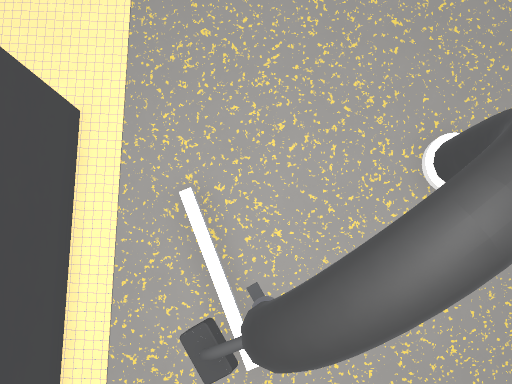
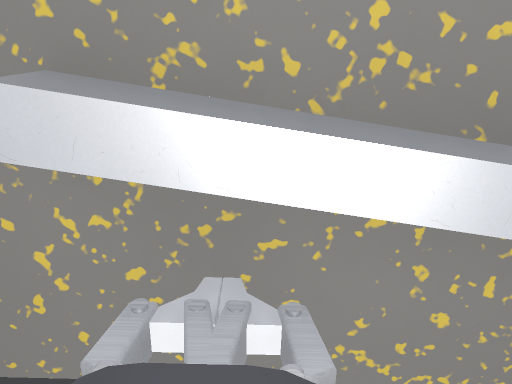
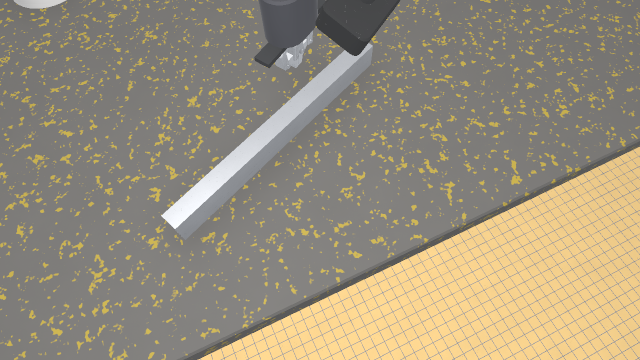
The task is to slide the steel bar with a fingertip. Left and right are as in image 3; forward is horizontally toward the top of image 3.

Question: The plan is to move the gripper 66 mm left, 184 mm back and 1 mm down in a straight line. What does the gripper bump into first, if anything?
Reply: The steel bar
